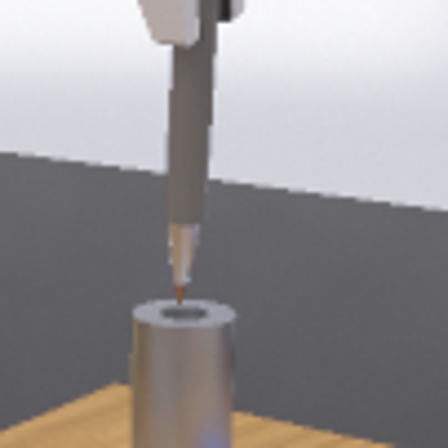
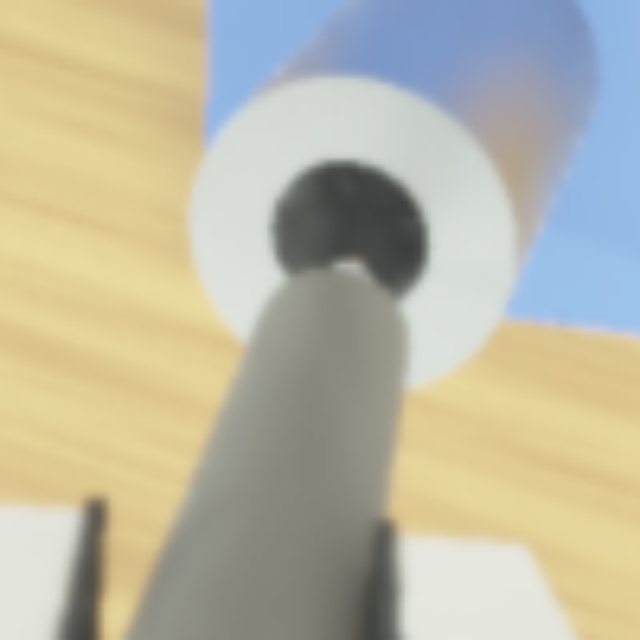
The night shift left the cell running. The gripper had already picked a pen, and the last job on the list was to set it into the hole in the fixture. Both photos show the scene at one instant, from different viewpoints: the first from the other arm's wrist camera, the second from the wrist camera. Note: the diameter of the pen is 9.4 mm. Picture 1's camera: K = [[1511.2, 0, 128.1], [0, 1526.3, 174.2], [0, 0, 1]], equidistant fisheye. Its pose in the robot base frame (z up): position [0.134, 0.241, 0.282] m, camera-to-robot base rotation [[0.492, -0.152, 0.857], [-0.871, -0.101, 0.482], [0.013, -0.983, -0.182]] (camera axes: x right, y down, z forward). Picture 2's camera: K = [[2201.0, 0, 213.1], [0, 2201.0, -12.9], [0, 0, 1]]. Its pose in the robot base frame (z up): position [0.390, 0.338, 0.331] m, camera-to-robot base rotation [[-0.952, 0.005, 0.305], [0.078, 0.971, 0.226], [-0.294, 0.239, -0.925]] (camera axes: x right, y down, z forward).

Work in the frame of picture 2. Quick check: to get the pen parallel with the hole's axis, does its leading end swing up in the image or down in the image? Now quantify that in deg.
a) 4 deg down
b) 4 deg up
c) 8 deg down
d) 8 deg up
d
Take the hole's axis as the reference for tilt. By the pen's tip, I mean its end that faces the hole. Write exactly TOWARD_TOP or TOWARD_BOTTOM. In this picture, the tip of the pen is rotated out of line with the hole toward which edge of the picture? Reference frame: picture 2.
TOWARD_BOTTOM
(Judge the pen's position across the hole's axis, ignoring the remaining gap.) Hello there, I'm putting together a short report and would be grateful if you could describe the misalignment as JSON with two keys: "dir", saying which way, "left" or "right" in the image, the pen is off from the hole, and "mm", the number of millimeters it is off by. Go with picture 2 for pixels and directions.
{"dir": "right", "mm": 1.0}
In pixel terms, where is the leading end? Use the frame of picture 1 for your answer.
[179, 303]
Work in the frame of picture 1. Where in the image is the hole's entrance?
[184, 313]
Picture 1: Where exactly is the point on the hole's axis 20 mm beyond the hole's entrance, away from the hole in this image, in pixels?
[186, 226]
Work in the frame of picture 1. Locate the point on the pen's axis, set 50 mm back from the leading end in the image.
[191, 93]
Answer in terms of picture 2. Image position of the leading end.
[354, 263]
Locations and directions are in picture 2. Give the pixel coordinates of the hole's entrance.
[349, 238]
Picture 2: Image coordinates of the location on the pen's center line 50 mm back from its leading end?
[287, 506]
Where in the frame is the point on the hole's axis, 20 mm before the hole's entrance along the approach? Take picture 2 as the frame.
[272, 349]
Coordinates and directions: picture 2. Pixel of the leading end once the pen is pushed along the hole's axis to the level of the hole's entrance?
[362, 251]
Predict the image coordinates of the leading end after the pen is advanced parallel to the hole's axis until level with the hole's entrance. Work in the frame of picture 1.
[178, 313]
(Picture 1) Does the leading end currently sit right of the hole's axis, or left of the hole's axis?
left
